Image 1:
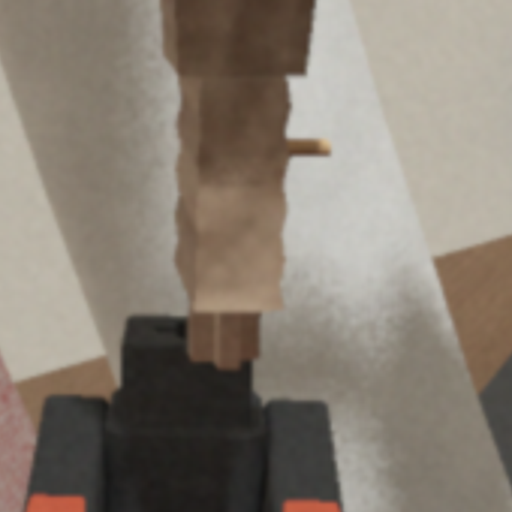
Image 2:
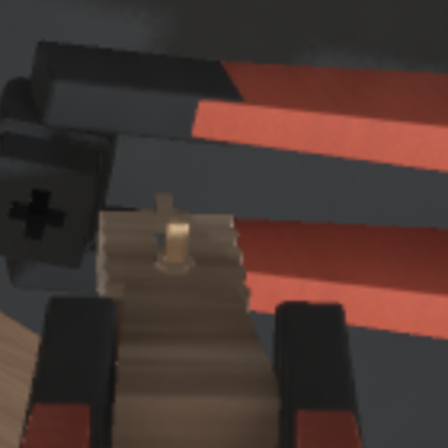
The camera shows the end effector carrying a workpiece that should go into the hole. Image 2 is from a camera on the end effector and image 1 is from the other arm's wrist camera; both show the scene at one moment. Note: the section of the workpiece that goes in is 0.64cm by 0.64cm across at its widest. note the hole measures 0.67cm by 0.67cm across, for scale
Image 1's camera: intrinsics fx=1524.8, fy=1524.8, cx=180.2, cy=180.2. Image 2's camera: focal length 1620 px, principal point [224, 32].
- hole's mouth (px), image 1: [187, 329]
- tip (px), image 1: [223, 357]
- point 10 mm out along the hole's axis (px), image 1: [189, 233]
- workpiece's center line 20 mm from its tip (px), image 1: [229, 144]
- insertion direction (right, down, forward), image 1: [-0.02, 0.99, 0.15]
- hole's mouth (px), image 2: [36, 214]
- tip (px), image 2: [161, 216]
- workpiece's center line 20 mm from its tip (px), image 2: [172, 298]
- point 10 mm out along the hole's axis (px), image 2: [28, 252]
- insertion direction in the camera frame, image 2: [-0.01, -0.32, 0.95]
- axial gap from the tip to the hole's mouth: 1.2 mm
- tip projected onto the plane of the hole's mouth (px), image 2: [161, 212]
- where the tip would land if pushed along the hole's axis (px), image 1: [223, 369]

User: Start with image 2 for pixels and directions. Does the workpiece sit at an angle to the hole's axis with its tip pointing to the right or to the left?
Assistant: left

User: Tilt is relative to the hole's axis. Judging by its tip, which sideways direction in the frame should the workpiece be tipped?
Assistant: Right

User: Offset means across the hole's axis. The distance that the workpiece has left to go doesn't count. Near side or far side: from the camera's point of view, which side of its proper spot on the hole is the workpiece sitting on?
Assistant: Near side

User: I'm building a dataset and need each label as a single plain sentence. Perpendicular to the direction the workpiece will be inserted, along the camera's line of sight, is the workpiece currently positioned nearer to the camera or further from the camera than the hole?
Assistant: It is positioned nearer to the camera.

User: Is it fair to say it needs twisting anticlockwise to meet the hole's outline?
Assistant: No

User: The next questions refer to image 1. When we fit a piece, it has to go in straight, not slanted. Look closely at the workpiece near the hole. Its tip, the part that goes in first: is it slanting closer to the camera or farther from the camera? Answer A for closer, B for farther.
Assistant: B
